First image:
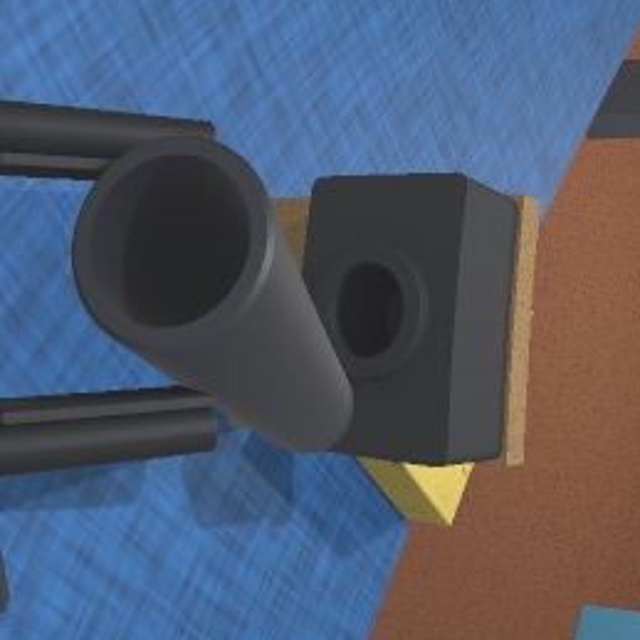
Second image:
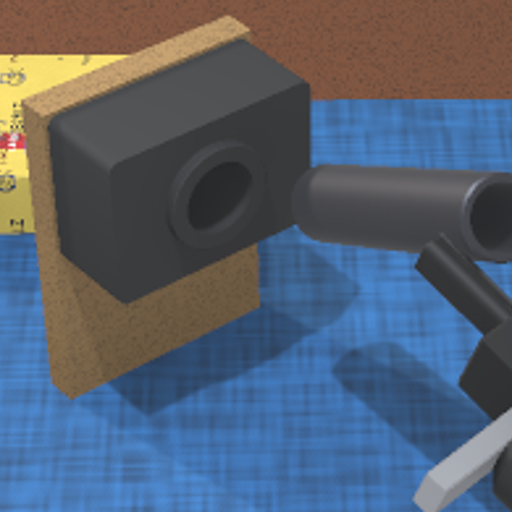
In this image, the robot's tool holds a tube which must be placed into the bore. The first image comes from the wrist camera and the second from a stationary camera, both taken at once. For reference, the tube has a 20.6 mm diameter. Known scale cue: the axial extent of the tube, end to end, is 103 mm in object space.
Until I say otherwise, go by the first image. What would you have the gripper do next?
Swing the tube's back end 11 degrees down in the image and 32 degrees farther from the camera, pivoting on its tip. Shift the tube 21 mm up in the image. Then slide it straight in.

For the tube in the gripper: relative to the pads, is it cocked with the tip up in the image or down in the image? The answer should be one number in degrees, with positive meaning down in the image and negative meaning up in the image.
16
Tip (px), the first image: (304, 402)
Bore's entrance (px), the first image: (365, 309)
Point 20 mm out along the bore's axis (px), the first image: (309, 300)
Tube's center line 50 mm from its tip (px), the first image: (262, 354)
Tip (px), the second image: (327, 203)
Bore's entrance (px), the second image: (220, 198)
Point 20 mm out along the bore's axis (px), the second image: (268, 234)
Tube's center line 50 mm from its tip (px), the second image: (406, 210)
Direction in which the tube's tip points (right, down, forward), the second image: [-0.46, -0.13, 0.88]
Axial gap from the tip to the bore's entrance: 19 mm
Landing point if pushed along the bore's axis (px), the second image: (282, 170)
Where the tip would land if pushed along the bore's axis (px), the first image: (357, 403)

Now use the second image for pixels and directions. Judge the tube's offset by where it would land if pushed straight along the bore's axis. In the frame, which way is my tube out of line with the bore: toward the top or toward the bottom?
top

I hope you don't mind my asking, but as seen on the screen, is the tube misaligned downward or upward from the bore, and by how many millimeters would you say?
Upward, 15 mm
